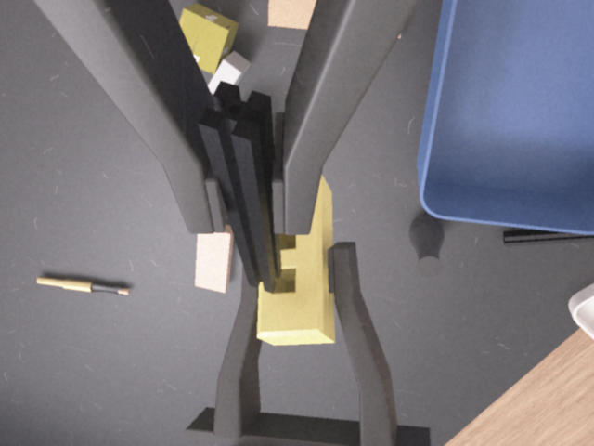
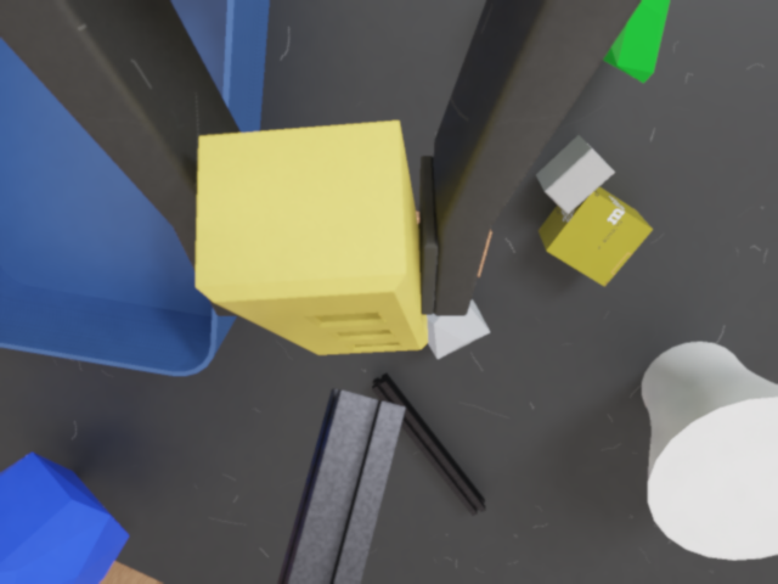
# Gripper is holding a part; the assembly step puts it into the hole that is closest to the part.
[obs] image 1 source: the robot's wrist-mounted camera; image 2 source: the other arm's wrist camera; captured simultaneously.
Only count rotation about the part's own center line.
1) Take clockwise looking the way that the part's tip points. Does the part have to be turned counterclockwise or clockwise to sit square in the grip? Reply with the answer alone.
counterclockwise
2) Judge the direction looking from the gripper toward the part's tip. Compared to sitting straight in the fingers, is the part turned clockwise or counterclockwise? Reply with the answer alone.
clockwise
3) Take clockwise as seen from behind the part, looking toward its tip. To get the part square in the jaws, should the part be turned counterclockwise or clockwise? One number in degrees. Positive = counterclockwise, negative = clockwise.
20
